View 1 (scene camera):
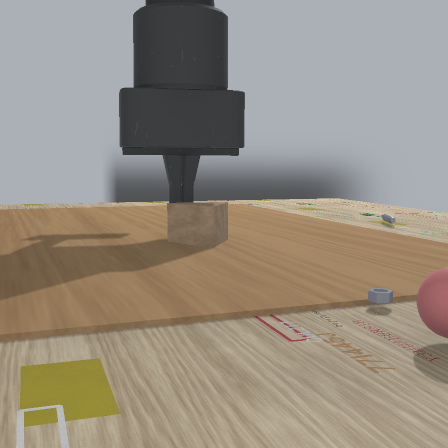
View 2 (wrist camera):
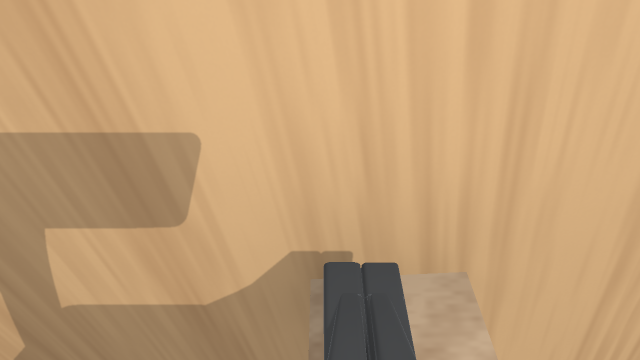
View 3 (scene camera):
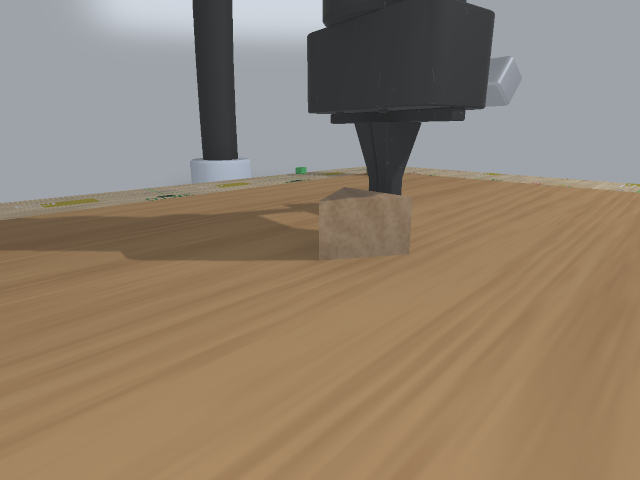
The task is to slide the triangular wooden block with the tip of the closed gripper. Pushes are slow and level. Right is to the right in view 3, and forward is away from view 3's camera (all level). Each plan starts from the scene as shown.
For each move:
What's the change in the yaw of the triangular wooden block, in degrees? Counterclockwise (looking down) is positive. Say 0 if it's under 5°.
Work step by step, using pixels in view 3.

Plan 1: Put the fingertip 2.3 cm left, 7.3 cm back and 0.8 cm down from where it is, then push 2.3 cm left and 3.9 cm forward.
Center of mass: [357, 222]
Path: [355, 267] to [304, 241]
Looking along the push, its line passes 2.7 cm left of the center of mass.
Pushing on the left turns it clockwise.
Answer: -43

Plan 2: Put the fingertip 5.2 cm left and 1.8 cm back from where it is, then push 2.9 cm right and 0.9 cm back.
Center of mass: [357, 222]
Path: [295, 219] to [348, 223]
The line of the push goes through the center of mass.
That leaves almost no lever to turn it.
Answer: 0

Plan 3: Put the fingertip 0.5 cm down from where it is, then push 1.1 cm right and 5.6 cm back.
Center of mass: [357, 222]
Path: [383, 221] to [427, 248]
Looking along the push, its line passes 2.4 cm left of the center of mass.
Pushing on the left turns it clockwise.
Answer: -23

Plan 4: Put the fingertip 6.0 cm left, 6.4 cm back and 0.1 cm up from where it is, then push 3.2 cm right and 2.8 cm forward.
Center of mass: [357, 222]
Path: [271, 241] to [341, 226]
The line of the push goes through the center of mass.
That leaves almost no lever to turn it.
Answer: 0
